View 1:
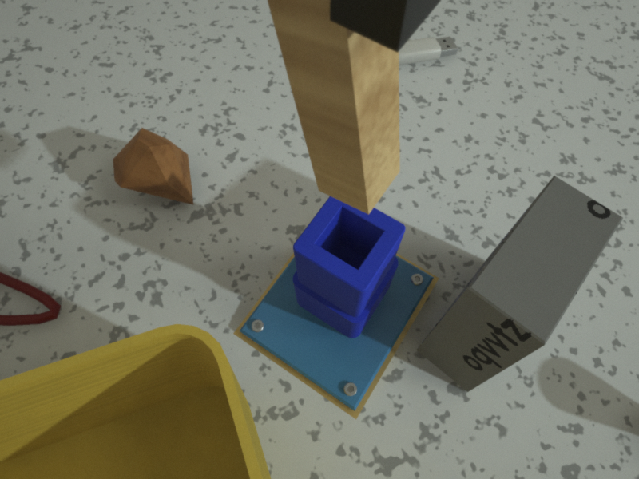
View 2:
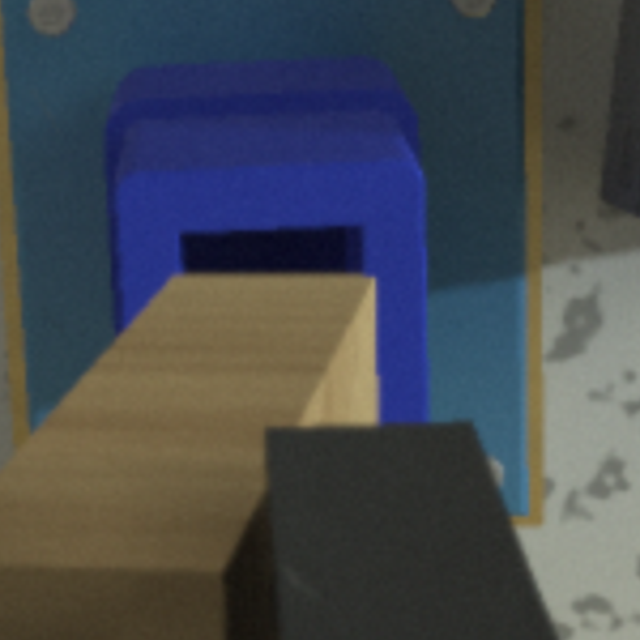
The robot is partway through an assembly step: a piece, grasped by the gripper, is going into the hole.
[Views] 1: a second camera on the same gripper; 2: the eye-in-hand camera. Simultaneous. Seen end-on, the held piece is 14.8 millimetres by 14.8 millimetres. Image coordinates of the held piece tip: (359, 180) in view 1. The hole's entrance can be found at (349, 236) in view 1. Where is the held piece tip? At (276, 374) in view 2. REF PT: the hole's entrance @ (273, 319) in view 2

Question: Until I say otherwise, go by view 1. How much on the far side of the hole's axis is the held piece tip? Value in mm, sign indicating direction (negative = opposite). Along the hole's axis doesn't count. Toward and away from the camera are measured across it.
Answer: 2
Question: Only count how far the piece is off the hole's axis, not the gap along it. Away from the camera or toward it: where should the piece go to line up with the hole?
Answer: Toward it
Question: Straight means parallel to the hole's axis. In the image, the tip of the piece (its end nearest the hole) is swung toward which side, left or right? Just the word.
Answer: right
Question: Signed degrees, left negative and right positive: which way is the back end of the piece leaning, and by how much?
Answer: -9°
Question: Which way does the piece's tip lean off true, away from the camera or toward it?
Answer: Toward
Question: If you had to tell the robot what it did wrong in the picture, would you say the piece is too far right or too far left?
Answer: I'd say it's too far right.
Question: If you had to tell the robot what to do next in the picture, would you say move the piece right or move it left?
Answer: I'd say move it left.
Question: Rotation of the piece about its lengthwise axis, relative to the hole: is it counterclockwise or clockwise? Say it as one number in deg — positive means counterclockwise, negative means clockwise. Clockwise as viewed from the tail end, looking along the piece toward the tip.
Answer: -1
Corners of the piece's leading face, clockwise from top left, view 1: (350, 150), (399, 171), (368, 214), (318, 190)
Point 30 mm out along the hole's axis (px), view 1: (355, 186)
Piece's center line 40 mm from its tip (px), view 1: (340, 42)
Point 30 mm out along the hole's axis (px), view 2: (284, 413)
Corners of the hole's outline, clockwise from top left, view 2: (178, 234), (361, 226), (366, 402), (187, 410)
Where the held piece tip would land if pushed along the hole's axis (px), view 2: (267, 290)
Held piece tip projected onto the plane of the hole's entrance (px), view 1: (352, 229)
